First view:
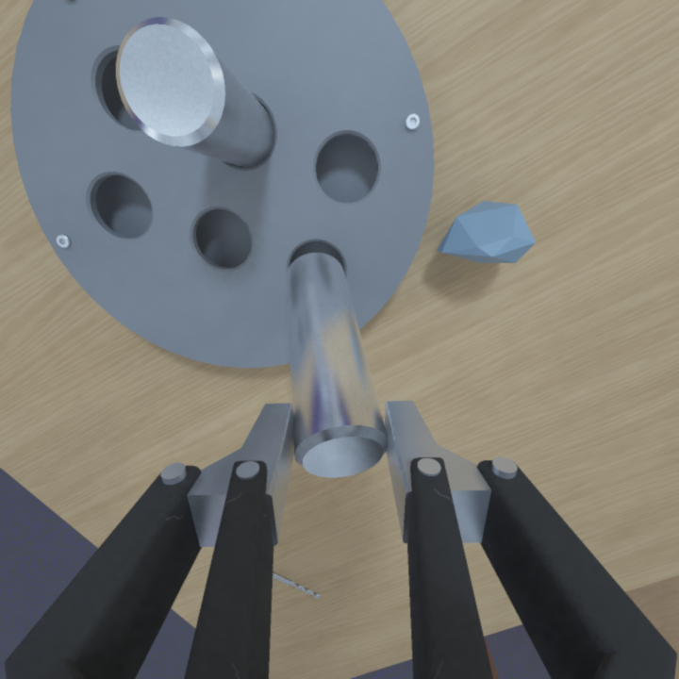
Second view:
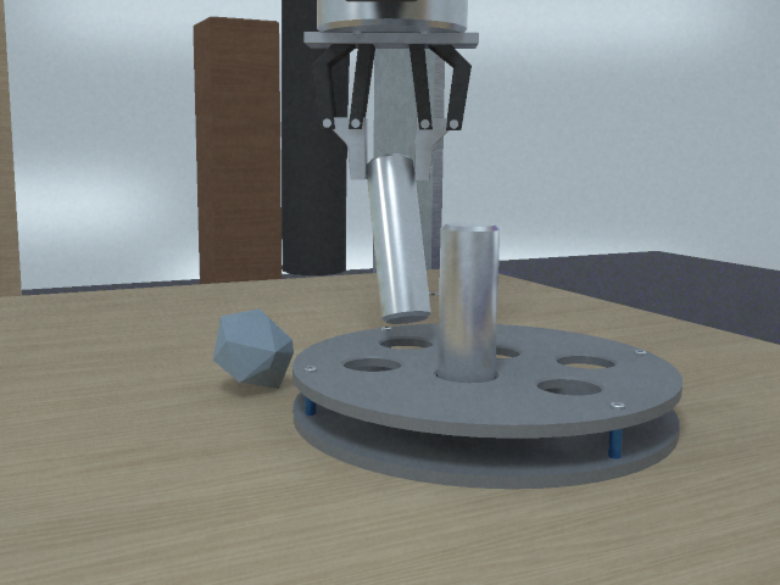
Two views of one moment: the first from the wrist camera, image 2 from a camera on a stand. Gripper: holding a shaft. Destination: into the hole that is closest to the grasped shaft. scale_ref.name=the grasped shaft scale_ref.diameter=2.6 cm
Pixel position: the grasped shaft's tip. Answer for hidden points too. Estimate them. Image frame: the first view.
(315, 276)
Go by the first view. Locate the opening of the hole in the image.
(316, 270)
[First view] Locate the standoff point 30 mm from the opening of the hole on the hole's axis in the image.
(312, 285)
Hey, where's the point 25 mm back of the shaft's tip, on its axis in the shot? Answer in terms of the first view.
(320, 311)
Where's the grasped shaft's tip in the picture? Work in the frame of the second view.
(406, 319)
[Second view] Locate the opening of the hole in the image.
(406, 342)
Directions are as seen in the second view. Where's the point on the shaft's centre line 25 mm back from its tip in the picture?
(401, 273)
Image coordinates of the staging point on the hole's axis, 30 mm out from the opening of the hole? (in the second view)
(407, 285)
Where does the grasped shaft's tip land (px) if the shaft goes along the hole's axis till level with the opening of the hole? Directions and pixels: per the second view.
(406, 342)
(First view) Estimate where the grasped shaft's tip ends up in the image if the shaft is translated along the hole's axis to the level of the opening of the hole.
(316, 270)
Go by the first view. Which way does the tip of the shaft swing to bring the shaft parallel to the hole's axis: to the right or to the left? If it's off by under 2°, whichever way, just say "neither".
Right
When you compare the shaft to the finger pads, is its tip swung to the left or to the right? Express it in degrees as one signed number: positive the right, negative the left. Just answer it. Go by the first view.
-7.4
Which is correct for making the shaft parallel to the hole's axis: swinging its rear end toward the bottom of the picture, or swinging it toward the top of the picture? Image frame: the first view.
Up
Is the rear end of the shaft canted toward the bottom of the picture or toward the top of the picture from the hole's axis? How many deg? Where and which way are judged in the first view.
21.2° down
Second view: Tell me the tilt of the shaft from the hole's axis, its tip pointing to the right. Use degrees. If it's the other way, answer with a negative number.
7.0
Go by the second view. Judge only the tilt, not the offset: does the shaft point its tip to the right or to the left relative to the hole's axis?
Right
